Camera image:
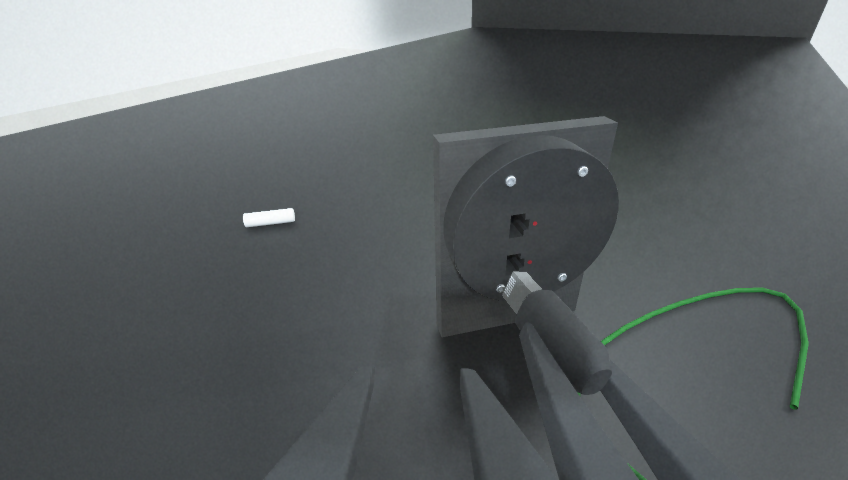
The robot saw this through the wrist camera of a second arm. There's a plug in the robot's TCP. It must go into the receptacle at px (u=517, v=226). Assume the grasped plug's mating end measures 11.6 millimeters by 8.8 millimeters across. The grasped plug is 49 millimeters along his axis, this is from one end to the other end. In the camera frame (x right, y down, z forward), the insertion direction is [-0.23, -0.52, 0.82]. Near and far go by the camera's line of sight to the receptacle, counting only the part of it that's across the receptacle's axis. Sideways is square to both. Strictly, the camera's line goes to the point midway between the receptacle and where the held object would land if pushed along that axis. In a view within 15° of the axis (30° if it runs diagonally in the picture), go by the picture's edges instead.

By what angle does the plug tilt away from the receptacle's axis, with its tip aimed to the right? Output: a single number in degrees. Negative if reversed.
-5
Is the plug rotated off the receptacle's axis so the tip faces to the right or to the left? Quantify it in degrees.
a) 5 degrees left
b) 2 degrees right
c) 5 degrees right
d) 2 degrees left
a
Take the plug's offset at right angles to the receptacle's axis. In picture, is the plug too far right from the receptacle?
No
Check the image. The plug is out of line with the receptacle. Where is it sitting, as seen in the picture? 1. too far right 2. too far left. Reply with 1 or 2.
2
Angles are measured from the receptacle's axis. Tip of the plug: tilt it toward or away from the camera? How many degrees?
Away, 3°
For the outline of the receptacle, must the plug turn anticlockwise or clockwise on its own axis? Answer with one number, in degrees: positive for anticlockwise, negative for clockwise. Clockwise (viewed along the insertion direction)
+20
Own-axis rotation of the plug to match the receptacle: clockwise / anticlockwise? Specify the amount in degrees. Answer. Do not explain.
20 degrees anticlockwise
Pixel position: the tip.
[513, 283]
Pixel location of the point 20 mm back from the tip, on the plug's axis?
[542, 317]
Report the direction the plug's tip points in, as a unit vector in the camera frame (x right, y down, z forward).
[-0.33, -0.51, 0.80]
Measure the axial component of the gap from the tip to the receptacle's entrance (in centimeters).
2.80
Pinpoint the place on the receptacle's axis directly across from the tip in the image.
[547, 261]
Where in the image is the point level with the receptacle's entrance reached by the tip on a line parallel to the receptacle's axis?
[488, 245]
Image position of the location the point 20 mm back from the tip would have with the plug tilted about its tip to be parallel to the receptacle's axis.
[537, 318]
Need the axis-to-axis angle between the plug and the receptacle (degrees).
6
